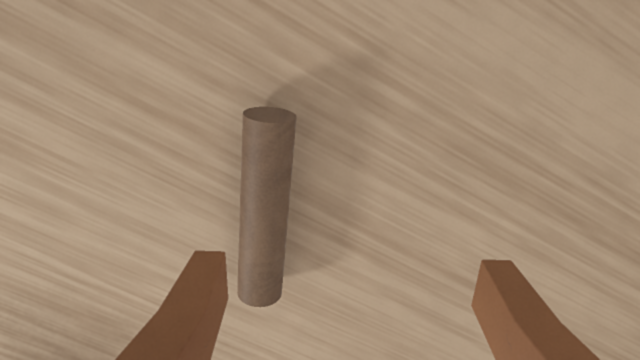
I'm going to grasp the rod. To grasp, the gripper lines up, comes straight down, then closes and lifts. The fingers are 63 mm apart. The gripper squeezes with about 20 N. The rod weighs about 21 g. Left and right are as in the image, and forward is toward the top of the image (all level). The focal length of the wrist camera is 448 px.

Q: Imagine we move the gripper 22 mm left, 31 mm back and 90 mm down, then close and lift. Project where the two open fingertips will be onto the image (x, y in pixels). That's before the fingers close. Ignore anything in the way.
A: (222, 209) and (357, 213)

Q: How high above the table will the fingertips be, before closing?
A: 8 mm

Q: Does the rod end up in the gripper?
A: Yes.

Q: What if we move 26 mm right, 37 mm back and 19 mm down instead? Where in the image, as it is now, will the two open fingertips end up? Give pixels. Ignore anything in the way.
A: (328, 332) and (521, 338)

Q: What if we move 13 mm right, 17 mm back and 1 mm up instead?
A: (282, 329) and (517, 336)

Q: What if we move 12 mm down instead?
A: (235, 249) and (462, 256)

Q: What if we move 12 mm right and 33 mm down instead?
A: (283, 212) and (480, 218)

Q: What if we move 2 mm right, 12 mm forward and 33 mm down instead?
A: (251, 177) and (456, 184)
